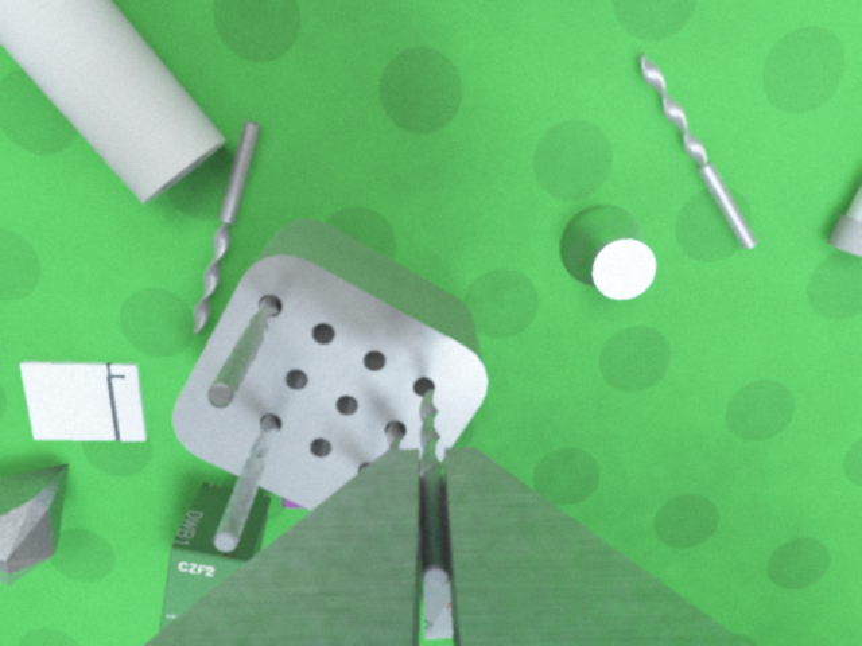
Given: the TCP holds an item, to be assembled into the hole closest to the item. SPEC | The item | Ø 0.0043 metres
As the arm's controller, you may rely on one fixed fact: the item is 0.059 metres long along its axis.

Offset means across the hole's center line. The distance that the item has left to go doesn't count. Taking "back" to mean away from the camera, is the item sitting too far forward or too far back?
too far forward
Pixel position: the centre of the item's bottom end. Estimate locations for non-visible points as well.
(428, 396)
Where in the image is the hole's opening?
(424, 387)
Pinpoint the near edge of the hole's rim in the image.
(423, 376)
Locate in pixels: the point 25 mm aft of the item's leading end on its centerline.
(430, 455)
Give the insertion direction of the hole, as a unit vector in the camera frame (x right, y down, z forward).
[-0.02, -0.36, 0.93]
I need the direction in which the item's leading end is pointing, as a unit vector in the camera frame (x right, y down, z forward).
[-0.02, -0.36, 0.93]
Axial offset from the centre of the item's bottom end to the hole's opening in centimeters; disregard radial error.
0.7 cm
